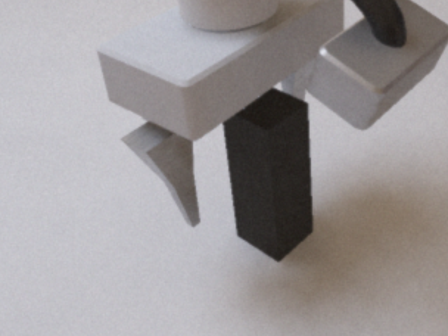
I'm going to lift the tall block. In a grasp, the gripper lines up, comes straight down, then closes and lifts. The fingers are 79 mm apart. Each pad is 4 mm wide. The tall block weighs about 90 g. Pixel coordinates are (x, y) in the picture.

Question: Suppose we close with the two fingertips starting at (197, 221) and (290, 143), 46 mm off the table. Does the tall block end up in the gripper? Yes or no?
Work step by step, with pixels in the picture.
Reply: Way in: clear.
The fingers overlap it by 48 mm from their tips.
Width at the pads: 33 mm
Once gripped, the pads press on it about 5° from head-on.
Weight: about 90 g
Center of mass: (270, 173), 9 mm horizontally from the middle of where it's gripped
The pads can hold that.
Answer: Yes
